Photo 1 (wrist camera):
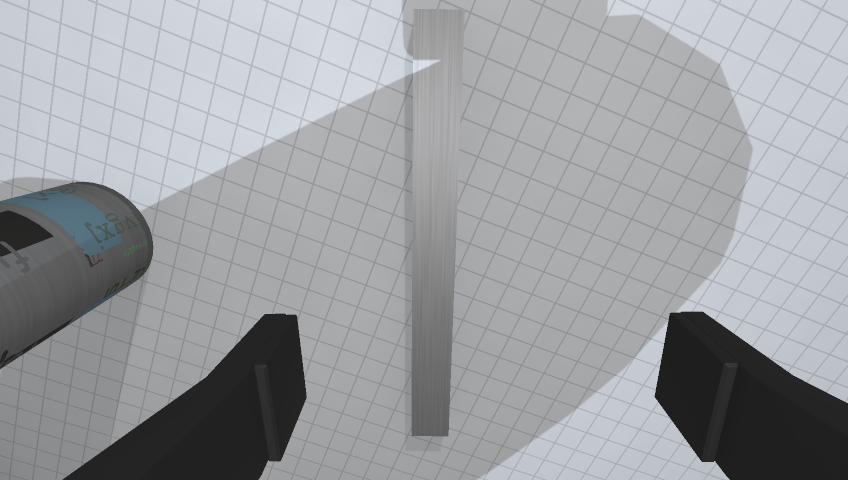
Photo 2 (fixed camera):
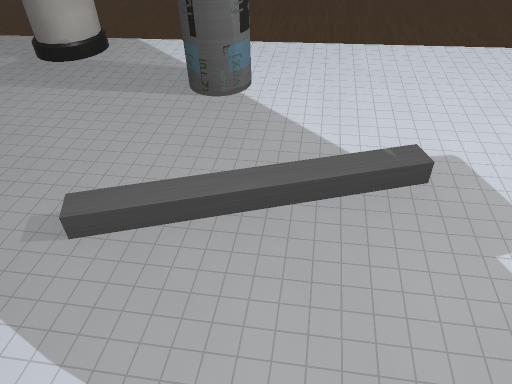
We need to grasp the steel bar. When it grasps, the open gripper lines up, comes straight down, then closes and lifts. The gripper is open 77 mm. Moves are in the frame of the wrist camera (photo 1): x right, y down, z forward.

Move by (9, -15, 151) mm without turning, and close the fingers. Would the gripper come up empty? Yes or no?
No
